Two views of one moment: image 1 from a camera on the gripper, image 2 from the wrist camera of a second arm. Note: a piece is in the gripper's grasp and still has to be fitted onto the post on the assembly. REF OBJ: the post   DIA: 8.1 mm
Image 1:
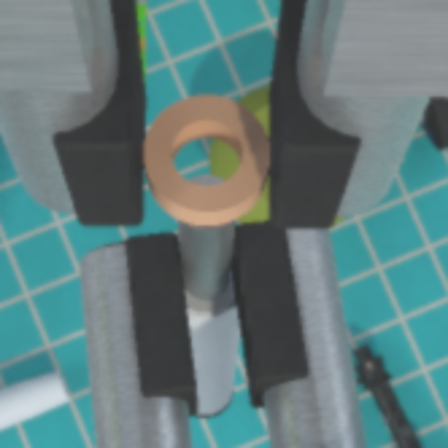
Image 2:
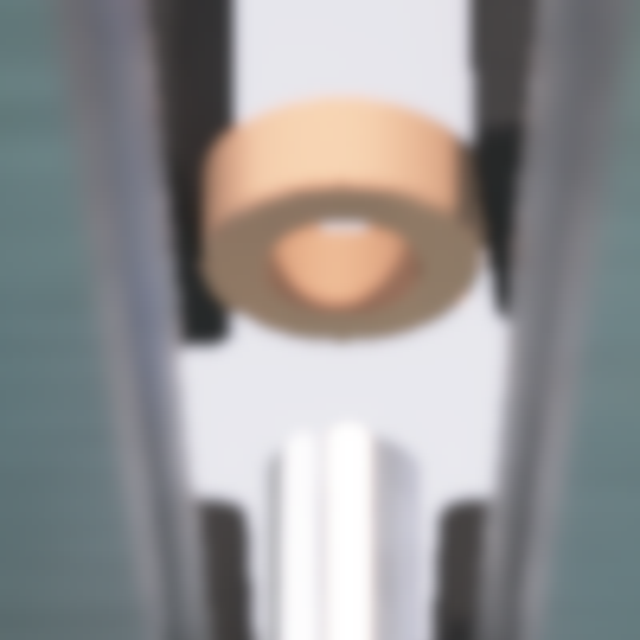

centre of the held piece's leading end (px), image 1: (206, 169)
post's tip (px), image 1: (206, 202)
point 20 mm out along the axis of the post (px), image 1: (207, 142)
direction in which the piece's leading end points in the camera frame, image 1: [-0.03, 0.28, 0.96]
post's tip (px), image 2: (343, 470)
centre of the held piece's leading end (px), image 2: (343, 270)
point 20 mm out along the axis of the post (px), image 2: (343, 138)
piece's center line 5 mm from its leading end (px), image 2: (343, 188)
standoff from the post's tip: 11.9 mm
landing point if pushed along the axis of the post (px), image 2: (343, 470)
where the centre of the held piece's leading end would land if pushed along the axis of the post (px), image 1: (206, 202)
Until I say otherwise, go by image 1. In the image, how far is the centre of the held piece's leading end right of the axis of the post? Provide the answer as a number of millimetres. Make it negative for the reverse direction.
0.0
